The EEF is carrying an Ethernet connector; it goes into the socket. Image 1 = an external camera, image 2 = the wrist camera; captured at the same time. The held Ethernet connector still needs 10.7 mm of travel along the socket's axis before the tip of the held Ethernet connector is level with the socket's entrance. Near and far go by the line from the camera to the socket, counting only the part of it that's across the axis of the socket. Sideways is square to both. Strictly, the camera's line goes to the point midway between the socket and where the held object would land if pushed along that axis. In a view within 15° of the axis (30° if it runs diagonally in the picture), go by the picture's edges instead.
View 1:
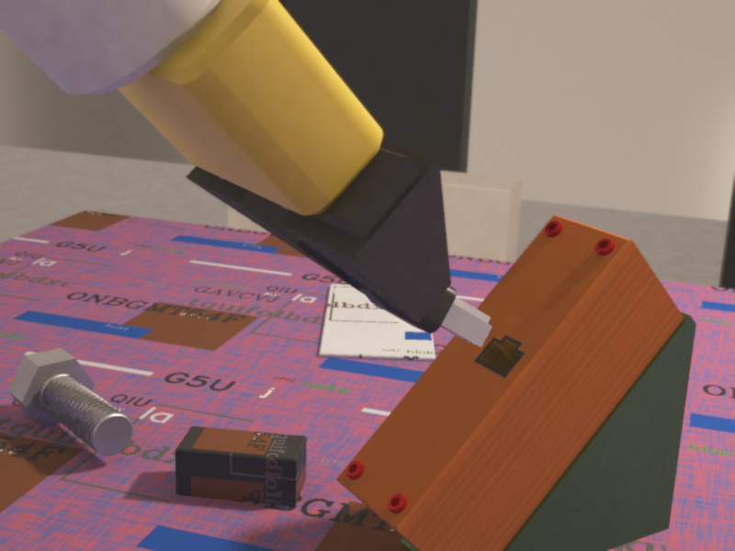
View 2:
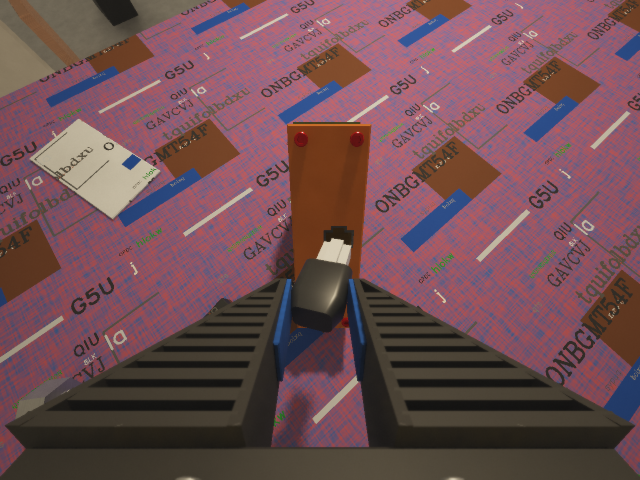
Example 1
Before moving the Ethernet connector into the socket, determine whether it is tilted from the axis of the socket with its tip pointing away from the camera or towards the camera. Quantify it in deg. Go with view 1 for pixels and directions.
13 degrees towards
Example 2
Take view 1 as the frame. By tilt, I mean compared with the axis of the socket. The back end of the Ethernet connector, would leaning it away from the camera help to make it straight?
No
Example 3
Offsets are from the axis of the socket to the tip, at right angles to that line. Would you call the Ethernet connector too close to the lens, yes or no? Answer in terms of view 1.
No
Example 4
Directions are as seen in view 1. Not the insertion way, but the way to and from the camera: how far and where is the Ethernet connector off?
1 mm too far from the camera
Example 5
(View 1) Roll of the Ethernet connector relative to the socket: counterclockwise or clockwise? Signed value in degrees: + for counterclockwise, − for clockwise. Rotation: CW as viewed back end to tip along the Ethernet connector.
0
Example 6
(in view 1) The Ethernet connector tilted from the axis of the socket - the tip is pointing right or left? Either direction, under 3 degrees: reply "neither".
Right
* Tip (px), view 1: (478, 333)
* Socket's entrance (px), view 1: (499, 357)
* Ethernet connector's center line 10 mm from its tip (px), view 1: (449, 317)
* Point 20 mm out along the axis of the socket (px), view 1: (463, 315)
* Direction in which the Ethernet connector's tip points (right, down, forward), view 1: [0.81, 0.47, 0.34]
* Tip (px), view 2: (337, 249)
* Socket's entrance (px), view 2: (338, 239)
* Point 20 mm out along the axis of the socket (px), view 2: (342, 260)
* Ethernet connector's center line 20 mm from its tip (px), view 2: (325, 283)
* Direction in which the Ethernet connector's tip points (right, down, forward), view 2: [0.28, -0.59, 0.75]
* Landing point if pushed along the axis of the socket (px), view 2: (336, 238)
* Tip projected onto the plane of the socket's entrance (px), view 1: (497, 355)
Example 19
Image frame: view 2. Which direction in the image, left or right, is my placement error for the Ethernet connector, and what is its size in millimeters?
Left, 1 mm
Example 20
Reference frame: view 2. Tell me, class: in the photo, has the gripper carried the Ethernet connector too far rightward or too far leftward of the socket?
It has carried it too far leftward.
